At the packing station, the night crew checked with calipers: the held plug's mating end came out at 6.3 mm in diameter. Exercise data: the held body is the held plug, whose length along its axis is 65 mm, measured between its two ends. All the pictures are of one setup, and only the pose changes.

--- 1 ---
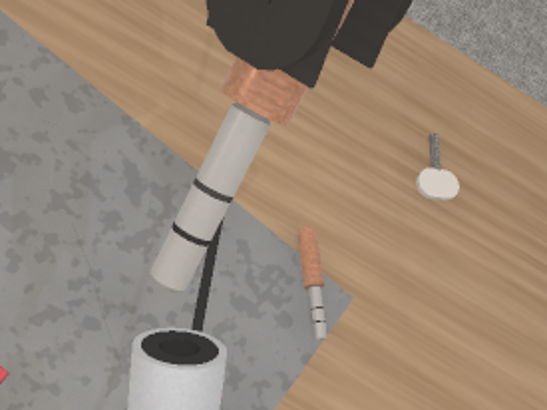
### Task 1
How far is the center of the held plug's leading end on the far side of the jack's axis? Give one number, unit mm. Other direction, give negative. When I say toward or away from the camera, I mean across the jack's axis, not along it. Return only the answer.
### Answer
2.8
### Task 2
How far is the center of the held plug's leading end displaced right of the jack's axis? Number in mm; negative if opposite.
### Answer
-3.2
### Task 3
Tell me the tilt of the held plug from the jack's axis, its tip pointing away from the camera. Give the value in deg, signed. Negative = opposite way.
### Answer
-1
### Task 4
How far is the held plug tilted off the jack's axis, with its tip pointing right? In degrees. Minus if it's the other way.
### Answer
-20
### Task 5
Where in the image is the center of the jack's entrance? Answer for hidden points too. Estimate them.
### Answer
(179, 347)
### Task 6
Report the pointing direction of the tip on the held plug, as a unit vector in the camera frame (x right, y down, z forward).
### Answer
[-0.44, 0.81, 0.39]

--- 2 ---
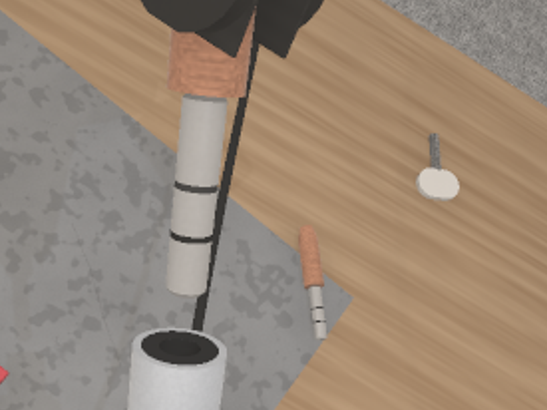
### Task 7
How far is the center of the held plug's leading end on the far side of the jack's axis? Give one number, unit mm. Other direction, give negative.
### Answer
0.0
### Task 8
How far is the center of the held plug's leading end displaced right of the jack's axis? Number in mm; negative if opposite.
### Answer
0.0
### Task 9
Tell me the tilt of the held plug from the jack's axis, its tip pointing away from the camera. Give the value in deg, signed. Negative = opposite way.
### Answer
0
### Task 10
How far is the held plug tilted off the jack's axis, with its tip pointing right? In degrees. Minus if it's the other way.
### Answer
0
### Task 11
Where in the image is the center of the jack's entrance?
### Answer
(179, 347)
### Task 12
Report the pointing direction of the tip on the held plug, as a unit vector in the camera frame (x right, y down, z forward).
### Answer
[-0.10, 0.90, 0.43]

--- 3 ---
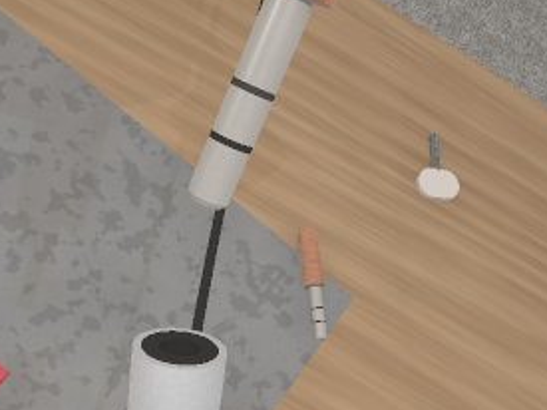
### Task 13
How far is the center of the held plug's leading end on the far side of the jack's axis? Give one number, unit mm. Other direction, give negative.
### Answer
-1.2
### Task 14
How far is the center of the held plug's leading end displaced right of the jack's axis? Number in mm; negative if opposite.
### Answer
1.6
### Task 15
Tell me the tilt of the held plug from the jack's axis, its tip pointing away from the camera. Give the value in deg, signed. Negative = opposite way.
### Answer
-2
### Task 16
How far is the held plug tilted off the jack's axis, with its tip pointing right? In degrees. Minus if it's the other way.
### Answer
-17
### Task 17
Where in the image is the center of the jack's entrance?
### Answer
(179, 347)
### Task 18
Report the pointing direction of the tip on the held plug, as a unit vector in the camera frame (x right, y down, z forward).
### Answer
[-0.38, 0.85, 0.38]

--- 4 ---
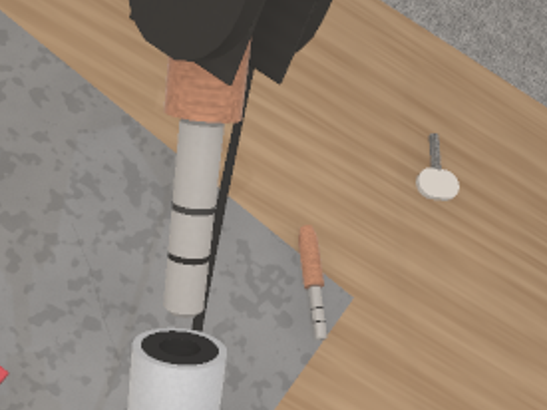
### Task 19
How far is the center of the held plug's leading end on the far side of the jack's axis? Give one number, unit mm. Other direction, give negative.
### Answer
0.1
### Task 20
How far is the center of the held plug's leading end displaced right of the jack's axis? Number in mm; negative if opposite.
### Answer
-0.1
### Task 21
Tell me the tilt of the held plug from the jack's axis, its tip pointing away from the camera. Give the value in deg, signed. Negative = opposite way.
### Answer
0
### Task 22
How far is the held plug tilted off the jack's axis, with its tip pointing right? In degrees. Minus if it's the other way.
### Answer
0
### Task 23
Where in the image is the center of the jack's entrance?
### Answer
(179, 347)
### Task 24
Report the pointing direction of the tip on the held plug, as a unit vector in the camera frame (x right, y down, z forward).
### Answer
[-0.10, 0.90, 0.43]

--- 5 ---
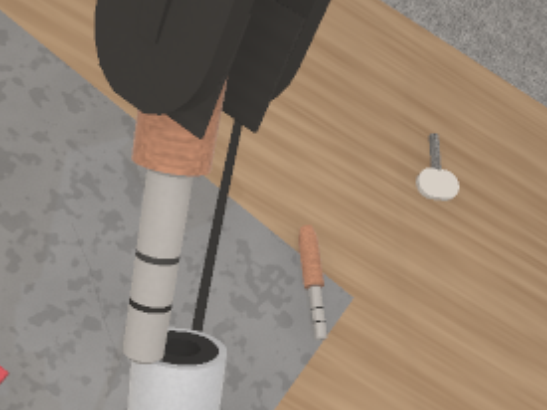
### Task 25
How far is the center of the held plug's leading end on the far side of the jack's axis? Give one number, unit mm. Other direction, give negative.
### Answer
-5.6
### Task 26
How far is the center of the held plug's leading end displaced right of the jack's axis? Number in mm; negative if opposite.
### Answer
-5.7
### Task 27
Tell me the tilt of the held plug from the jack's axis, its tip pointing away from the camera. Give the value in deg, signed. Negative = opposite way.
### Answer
1
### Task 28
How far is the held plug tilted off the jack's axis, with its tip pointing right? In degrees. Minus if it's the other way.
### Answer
-4
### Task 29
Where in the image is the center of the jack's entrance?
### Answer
(179, 347)
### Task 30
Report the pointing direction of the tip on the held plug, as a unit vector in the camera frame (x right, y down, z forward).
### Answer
[-0.16, 0.88, 0.45]

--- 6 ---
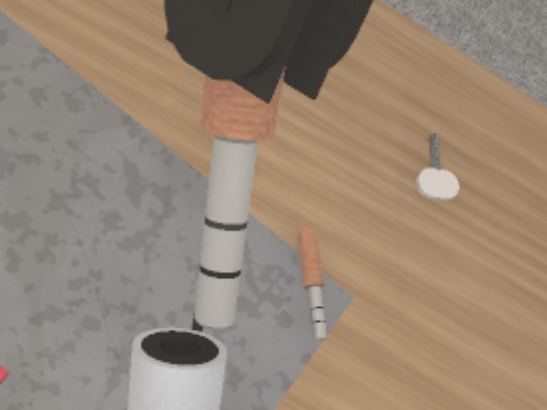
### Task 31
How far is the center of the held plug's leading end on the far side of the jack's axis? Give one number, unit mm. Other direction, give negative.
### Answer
1.0
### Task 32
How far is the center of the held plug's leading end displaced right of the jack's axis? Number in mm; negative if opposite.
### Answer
5.0
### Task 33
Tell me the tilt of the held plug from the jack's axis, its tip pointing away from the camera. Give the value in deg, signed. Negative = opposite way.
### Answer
0
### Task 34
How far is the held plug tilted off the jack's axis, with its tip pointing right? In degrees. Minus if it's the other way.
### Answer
0
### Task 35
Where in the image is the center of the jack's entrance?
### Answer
(179, 347)
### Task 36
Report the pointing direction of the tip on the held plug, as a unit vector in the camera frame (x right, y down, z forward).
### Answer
[-0.10, 0.90, 0.43]

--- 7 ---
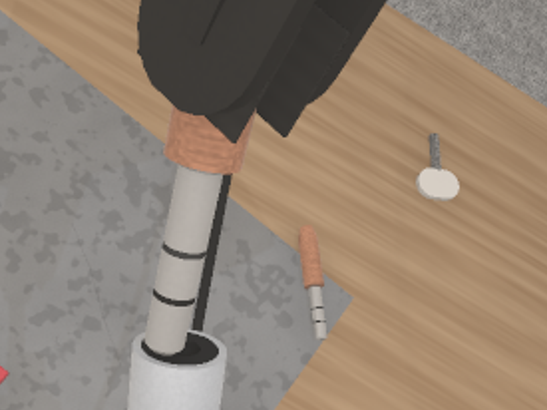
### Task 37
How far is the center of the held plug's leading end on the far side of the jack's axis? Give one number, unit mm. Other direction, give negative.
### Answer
-3.6
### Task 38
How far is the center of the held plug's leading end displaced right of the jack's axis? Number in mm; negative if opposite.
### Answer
-2.7
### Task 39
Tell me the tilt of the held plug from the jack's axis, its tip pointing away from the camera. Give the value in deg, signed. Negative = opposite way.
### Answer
4
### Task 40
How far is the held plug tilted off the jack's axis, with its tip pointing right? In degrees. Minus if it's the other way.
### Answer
-6
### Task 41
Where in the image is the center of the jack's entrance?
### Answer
(179, 347)
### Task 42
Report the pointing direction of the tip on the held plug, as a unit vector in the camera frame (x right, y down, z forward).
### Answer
[-0.20, 0.85, 0.49]

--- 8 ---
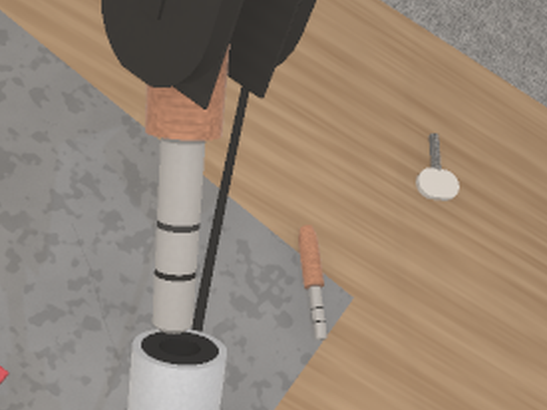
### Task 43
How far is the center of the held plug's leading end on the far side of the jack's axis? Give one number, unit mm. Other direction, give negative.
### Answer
-0.7
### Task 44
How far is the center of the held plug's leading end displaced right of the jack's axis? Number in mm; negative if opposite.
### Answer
-1.5
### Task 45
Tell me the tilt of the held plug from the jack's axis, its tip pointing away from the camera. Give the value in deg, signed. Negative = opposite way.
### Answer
0
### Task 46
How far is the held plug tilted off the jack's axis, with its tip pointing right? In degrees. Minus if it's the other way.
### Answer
2
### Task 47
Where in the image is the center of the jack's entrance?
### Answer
(179, 347)
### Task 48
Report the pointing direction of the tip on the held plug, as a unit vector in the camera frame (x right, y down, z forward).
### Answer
[-0.06, 0.90, 0.43]
